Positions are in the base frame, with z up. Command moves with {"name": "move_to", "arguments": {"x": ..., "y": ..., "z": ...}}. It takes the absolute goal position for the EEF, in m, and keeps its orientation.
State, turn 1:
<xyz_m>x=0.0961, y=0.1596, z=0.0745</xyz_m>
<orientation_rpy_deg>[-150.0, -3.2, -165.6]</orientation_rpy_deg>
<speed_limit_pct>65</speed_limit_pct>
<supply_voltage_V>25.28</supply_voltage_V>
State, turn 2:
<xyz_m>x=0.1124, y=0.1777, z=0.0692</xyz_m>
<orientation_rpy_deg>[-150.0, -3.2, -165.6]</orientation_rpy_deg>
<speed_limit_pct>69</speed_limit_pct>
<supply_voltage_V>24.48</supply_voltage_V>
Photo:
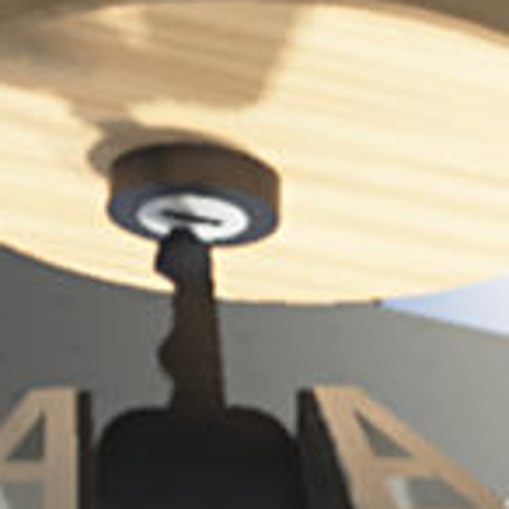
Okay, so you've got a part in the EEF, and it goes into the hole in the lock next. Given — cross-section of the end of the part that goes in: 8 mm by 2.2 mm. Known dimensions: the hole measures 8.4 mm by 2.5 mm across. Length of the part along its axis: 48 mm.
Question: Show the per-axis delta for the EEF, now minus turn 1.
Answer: x=0.0163, y=0.0181, z=-0.0053

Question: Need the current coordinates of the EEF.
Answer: x=0.1124, y=0.1777, z=0.0692
